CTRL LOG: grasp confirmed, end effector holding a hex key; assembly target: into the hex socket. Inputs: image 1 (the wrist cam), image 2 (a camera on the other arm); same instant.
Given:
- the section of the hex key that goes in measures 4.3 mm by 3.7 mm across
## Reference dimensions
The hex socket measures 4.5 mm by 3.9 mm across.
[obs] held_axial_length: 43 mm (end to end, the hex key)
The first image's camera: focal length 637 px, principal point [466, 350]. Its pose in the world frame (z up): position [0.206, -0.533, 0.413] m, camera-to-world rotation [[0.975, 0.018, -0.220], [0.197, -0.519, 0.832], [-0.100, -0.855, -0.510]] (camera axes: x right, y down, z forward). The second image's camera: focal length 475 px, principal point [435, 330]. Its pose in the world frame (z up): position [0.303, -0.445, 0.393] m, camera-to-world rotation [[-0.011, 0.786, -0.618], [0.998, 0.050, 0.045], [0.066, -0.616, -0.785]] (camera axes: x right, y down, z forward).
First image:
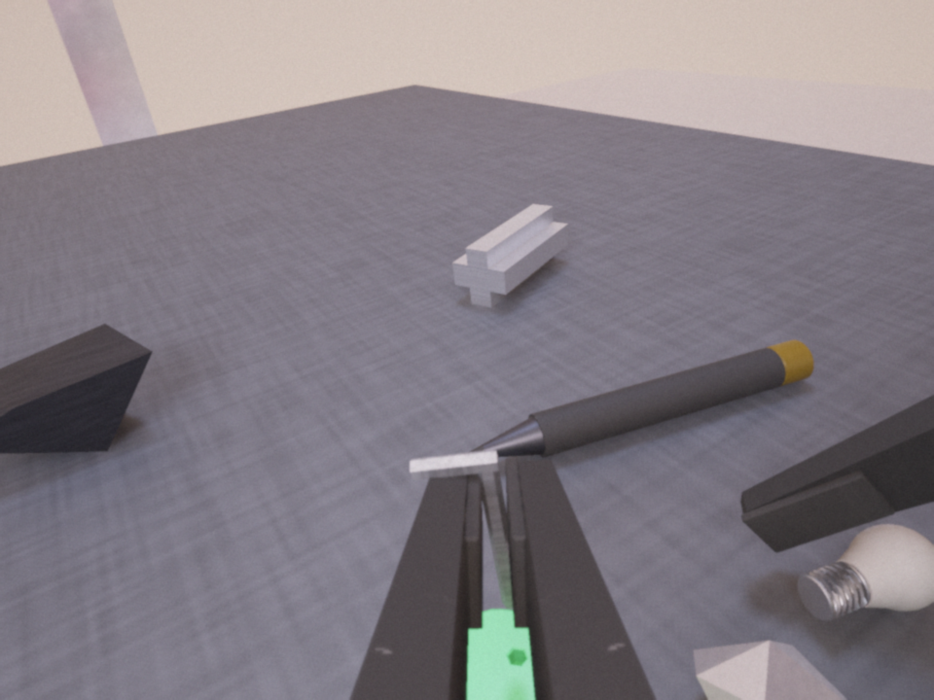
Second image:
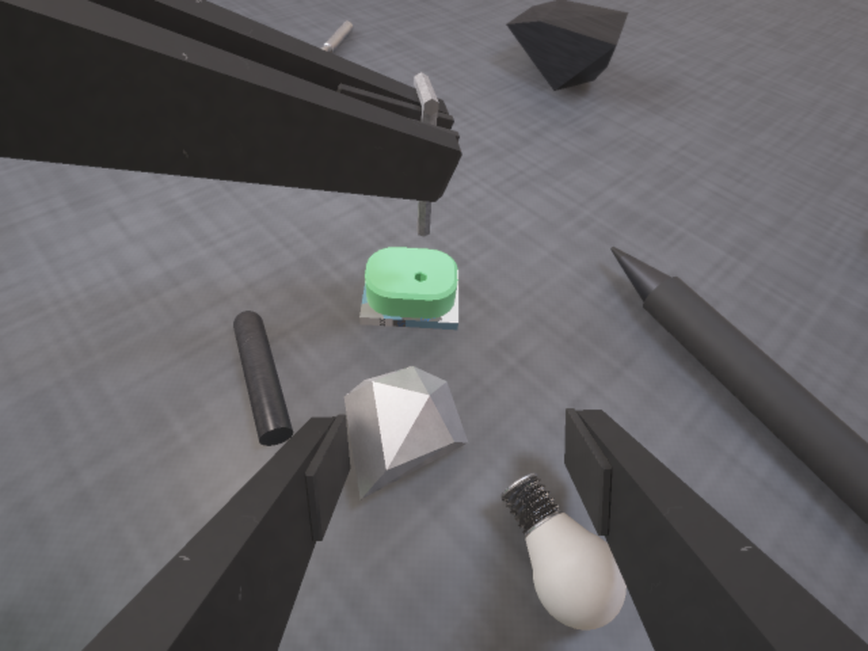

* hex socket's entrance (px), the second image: [420, 276]
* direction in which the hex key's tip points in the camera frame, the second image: [-0.06, 0.66, 0.75]
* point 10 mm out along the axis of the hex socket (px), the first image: [514, 629]
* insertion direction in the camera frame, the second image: [-0.07, 0.62, 0.79]
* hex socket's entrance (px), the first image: [517, 656]
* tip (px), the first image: [511, 602]
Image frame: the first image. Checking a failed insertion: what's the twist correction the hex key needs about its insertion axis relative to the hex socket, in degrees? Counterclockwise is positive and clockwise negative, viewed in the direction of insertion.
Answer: -11.3°
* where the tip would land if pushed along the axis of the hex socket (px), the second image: [420, 276]
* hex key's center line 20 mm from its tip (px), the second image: [426, 176]
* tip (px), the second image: [423, 233]
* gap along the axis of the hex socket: 20 mm
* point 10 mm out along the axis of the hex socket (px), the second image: [421, 255]
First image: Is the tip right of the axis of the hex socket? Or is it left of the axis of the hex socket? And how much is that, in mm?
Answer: 0 mm
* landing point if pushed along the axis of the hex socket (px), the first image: [517, 656]
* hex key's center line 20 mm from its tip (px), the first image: [500, 538]
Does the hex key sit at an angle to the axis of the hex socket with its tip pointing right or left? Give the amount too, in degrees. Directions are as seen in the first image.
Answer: 3.2° right
